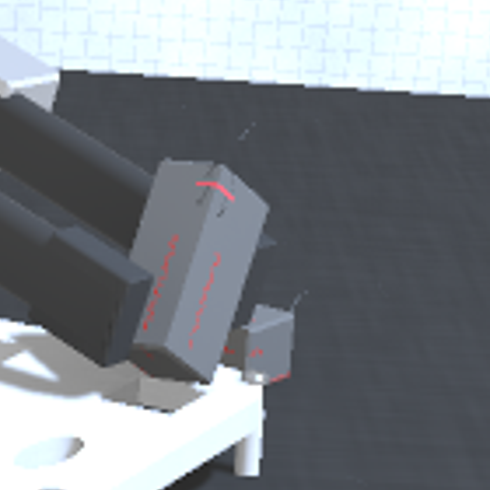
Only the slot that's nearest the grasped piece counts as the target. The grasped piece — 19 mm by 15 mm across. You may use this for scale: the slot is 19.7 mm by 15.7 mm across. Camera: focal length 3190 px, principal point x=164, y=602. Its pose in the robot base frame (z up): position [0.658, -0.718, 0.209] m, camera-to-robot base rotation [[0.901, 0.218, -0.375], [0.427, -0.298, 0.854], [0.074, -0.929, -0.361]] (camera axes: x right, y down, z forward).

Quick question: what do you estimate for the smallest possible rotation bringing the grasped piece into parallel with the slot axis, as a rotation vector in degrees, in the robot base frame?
[35, 0, 0]

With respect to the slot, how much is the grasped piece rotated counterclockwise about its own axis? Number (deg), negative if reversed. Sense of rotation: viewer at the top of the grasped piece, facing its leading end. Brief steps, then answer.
Across its leading end, its midline runs from x=128, y=361 to x=184, y=368
Matched to the slot, that would run from x=125, y=358 to x=187, y=371
So it's rolled about 13° clockwise
=> -13

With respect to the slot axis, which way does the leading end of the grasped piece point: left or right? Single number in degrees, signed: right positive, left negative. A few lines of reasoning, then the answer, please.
Leading end at x=156, y=364
30 mm back along its center line: x=201, y=225
If it were straight, that would be at x=167, y=216
The difference has a component of 34.8 px right
At about 5.09 px/mm, that's 34.8 / 5.09 = 6.8 mm
Its top leans asin(6.8 / 30) = 13° that way, so its leading end points left
=> -13

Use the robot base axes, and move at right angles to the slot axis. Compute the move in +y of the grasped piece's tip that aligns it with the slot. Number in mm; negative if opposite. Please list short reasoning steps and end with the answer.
Move right ≈ 0.0 mm, along [0.91, 0.41, 0.00]
Move away from the camera ≈ 0.0 mm, along [-0.41, 0.91, 0.00]
y: 0.0 × 0.41 + 0.0 × 0.91 = 0.0 mm
=> 0.0

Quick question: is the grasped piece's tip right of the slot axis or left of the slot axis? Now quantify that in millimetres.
0.0 mm

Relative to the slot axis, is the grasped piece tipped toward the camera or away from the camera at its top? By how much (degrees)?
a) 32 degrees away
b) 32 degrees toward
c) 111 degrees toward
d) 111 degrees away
a

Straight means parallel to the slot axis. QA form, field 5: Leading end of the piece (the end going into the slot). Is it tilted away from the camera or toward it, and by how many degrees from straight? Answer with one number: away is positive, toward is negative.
-32°

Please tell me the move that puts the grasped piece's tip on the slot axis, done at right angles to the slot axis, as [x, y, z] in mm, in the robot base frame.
[0.0, 0.0, 0.0]

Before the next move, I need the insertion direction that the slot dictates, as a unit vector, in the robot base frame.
[0.00, 0.00, -1.00]
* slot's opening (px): x=154, y=392
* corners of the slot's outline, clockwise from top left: x=97, y=397, x=140, y=373, x=210, y=388, x=169, y=412
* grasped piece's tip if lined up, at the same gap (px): x=156, y=364
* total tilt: 35 degrees
